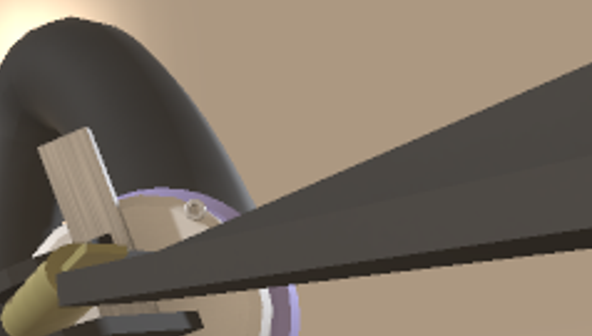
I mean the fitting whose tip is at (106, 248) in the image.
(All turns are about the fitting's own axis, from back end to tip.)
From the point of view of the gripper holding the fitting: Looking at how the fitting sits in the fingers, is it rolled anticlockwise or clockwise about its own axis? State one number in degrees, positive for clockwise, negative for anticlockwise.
-18
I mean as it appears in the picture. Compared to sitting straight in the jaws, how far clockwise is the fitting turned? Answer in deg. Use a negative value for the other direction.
+18
